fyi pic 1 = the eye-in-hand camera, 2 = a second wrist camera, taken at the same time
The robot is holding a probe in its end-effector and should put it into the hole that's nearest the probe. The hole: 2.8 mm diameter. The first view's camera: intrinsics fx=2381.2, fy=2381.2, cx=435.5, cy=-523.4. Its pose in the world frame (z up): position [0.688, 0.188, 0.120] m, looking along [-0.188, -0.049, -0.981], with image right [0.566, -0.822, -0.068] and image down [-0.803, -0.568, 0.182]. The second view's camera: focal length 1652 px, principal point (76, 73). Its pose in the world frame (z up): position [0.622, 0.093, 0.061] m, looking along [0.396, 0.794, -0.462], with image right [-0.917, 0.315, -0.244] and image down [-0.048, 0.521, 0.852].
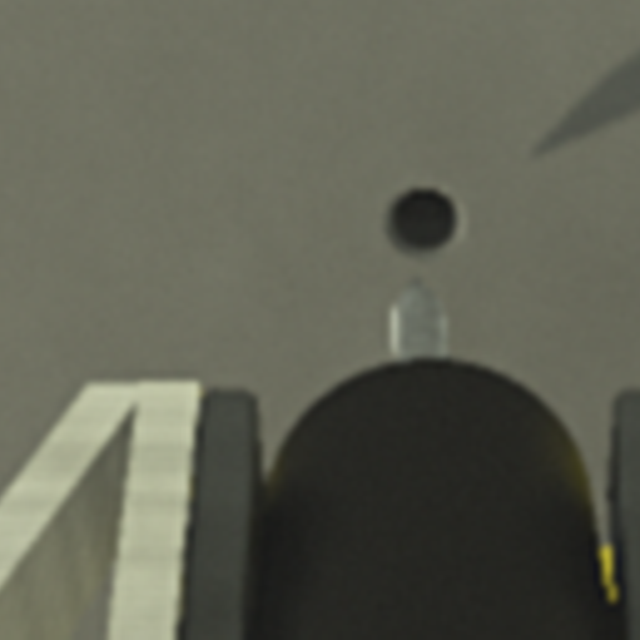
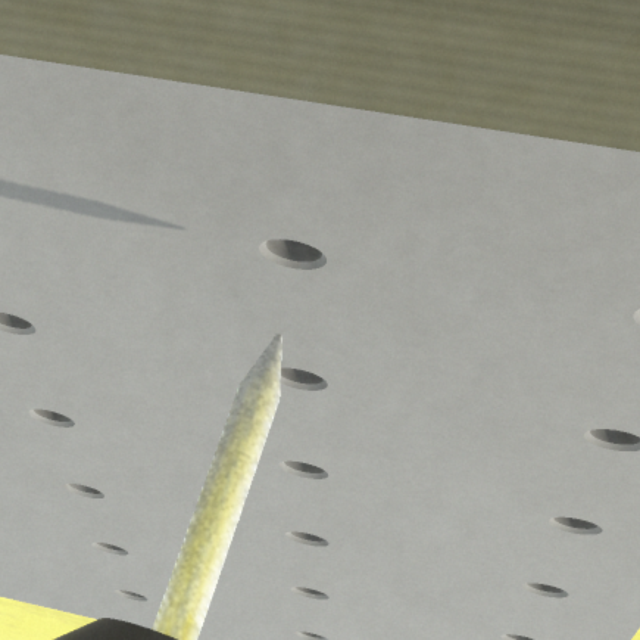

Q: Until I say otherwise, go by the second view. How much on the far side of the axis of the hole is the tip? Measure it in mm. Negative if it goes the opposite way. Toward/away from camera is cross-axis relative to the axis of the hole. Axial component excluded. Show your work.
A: The second view: tip at (279, 335), hole at (292, 254)
The first view: tip at (417, 281), hole at (424, 222)
Let g be the gap along the axis, d the offset away from the second view's camera, and s the offset to the right in the second view
s ≈ 0.1 mm
In the second view it looks 3.9 mm out along the axis: 0.92 g + 0.4 d = 3.9
In the first view it looks 2.3 mm out along the axis: 0.47 g - 0.61 d + 0.64 s = 2.3
Solving: g = 4.4 mm, d = -0.3 mm
Answer: -0.3
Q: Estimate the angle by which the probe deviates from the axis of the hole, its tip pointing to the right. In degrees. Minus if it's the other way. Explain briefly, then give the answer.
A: Tip at (279, 335)
10 mm back along its center line: (211, 530)
If it were straight, that would be at (238, 538)
The difference has a component of 28.3 px to the left
At about 22.15 px/mm, that's 28.3 / 22.15 = 1.3 mm
Its tail end leans asin(1.3 / 10) = 7° that way, so its tip points to the right
Answer: 7
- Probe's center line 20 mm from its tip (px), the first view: (429, 556)
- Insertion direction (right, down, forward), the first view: [0.07, -0.18, 0.98]
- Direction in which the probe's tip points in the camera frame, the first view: [-0.03, -0.10, 0.99]
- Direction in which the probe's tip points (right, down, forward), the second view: [0.37, -0.82, 0.43]
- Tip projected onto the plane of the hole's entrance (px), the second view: (295, 253)
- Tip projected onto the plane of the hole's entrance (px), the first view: (424, 227)
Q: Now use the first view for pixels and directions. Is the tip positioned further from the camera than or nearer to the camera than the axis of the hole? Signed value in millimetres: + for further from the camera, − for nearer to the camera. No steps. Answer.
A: 0.2
